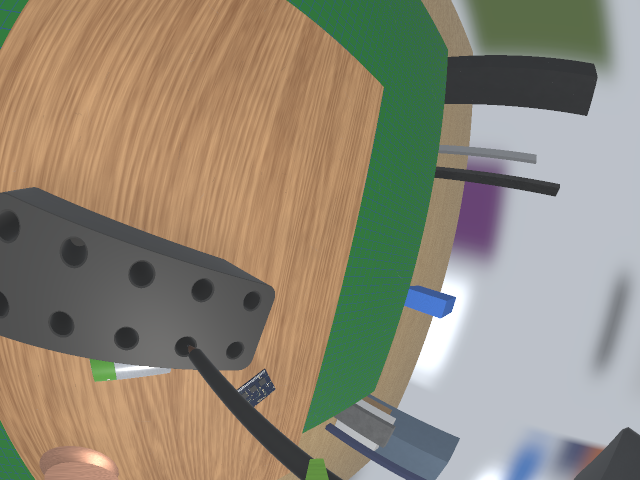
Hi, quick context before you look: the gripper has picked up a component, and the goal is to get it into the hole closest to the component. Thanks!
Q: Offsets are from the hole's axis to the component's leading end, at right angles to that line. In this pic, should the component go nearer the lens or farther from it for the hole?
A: Farther
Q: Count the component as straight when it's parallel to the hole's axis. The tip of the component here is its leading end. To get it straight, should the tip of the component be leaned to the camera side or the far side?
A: Lean it 4.1° to the camera side.
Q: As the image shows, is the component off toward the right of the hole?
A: Yes
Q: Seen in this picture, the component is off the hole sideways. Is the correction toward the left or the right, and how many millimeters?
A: Toward the left, 1.8 mm
